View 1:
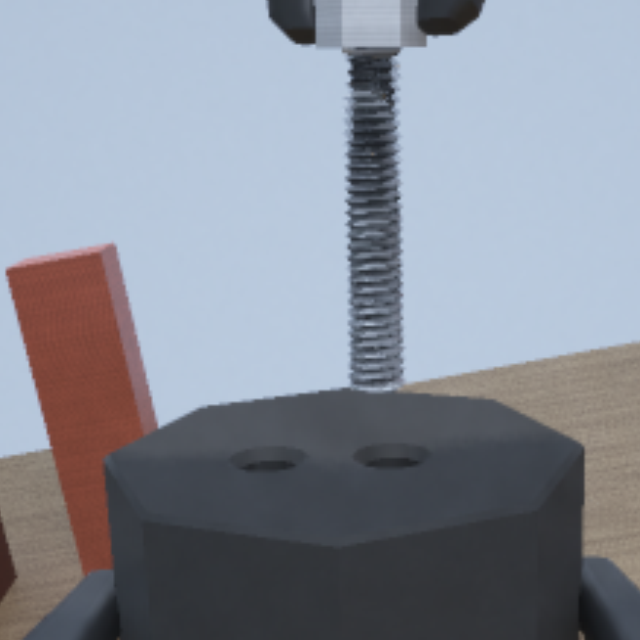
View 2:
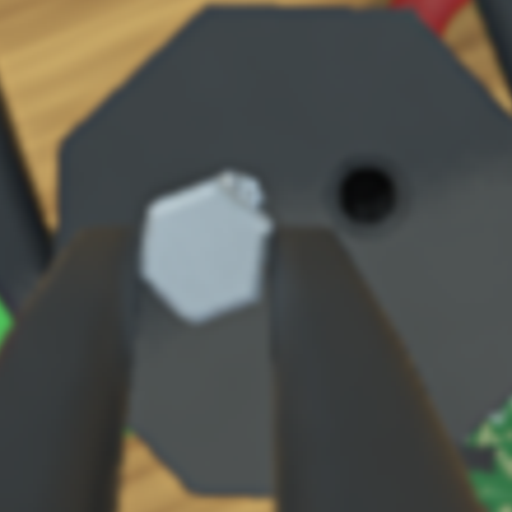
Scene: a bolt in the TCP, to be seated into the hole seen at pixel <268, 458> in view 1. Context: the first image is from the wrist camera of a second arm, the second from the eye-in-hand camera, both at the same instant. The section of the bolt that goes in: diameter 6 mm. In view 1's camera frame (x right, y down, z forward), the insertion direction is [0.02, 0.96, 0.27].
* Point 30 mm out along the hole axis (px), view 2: (377, 231)
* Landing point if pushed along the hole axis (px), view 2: (237, 194)
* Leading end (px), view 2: (233, 203)
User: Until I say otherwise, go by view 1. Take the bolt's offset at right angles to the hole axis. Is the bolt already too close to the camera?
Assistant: Yes
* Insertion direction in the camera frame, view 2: [0.04, -0.01, 1.00]
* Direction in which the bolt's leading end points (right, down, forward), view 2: [0.05, -0.01, 1.00]
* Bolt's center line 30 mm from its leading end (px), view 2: (212, 239)
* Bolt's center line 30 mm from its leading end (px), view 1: (372, 90)
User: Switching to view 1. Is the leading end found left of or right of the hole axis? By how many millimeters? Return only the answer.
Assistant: Right, 12.1 mm
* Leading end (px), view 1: (376, 385)
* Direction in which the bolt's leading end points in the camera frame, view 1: [0.01, 0.96, 0.28]
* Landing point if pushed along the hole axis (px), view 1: (379, 470)
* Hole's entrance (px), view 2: (367, 196)
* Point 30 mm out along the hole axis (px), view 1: (253, 185)
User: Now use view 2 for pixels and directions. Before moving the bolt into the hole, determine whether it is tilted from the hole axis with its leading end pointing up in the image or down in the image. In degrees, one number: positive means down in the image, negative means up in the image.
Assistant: 0
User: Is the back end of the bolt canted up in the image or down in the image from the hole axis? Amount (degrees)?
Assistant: 0°
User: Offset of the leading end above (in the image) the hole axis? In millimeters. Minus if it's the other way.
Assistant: 0.2
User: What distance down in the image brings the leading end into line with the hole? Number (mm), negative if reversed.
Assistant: 0.2
